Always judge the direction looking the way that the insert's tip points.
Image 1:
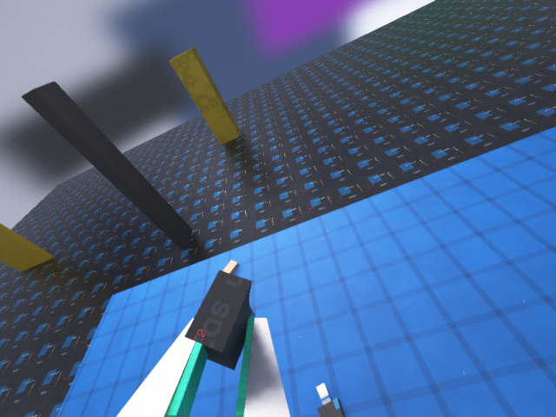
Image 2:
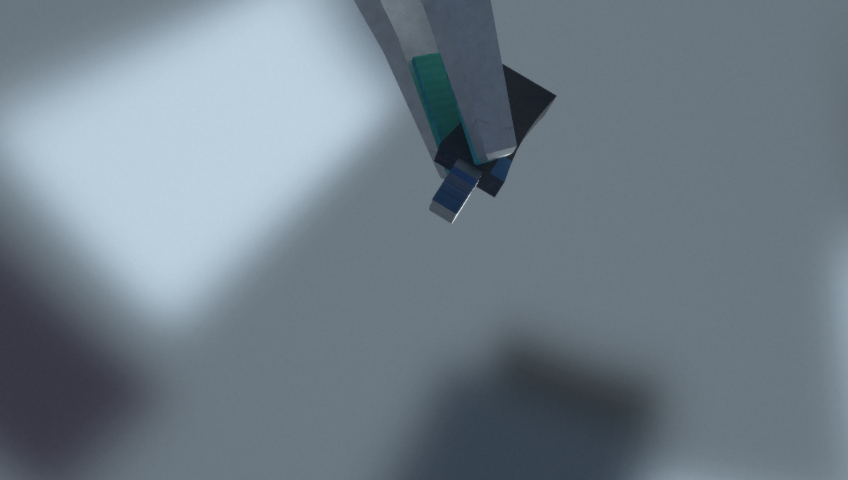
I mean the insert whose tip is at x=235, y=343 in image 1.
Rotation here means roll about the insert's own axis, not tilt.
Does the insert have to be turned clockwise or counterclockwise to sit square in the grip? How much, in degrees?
19.0° counterclockwise

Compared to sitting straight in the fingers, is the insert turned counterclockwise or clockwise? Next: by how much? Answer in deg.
19.0° clockwise
